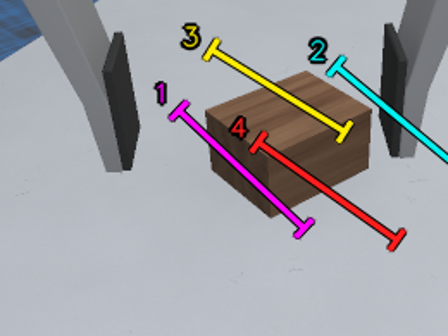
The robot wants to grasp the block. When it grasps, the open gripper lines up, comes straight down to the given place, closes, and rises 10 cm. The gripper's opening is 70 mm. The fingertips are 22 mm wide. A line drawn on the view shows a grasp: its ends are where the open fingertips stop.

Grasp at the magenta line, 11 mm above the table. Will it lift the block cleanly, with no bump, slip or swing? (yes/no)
yes
